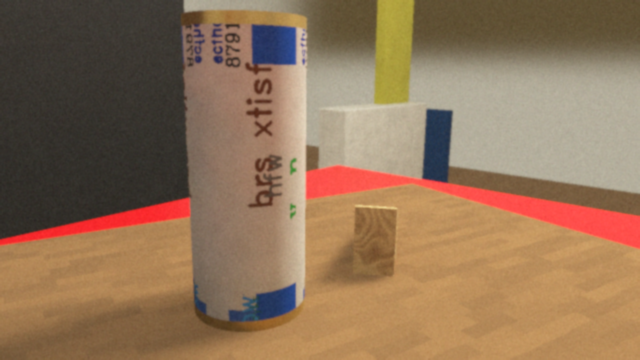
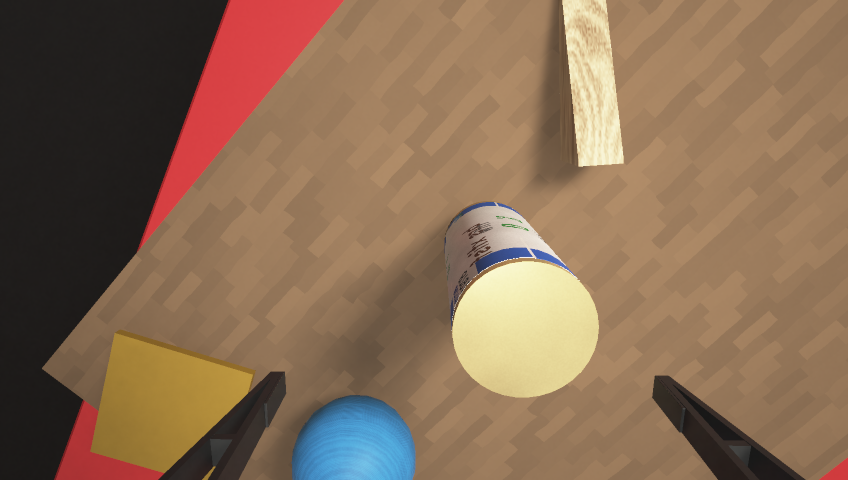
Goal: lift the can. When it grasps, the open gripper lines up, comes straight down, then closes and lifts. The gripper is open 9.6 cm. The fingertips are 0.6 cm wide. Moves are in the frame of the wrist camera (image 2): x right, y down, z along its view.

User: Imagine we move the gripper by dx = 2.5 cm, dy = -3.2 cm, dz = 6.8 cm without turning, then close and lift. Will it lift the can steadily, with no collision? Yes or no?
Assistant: No

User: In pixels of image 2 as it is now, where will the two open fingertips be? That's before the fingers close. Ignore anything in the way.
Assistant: (395, 253) and (641, 255)

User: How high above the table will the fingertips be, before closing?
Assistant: 11.4 cm

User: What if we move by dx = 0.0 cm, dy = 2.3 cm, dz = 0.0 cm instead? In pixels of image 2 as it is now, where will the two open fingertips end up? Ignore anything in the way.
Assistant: (285, 471) and (653, 476)
